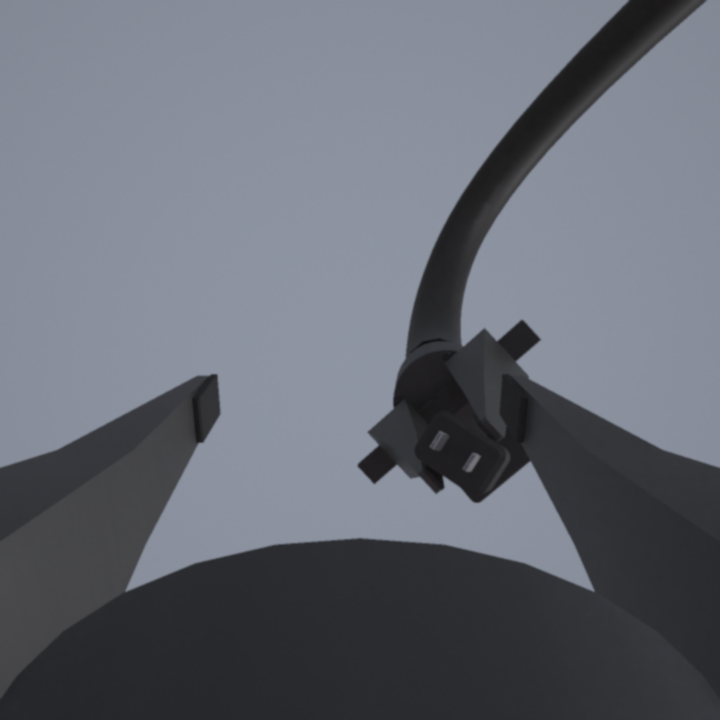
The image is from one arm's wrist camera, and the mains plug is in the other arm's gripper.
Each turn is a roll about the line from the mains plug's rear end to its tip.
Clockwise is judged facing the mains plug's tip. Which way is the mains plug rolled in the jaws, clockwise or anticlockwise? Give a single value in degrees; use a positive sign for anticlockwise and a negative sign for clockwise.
17
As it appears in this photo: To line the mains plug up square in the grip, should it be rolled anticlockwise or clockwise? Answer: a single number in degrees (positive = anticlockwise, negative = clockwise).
-17
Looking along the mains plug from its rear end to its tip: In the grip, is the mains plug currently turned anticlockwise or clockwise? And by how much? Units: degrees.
clockwise, 17 degrees
